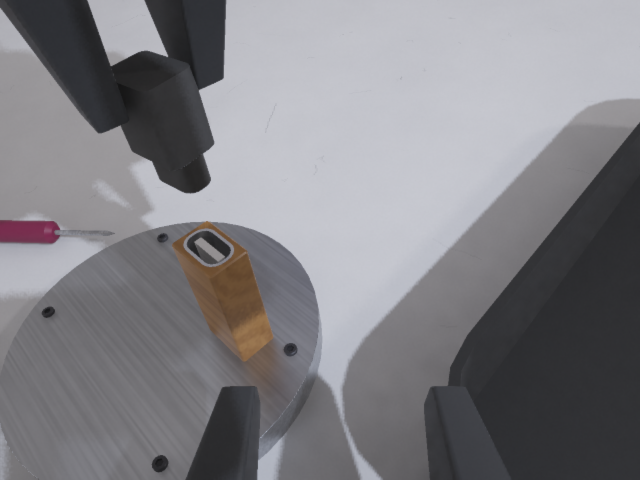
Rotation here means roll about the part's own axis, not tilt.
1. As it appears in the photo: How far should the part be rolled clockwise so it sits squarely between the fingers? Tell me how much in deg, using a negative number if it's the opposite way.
14
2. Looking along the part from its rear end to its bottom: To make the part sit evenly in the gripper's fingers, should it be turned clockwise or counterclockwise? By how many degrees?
clockwise, 14°
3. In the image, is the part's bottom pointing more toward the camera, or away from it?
away
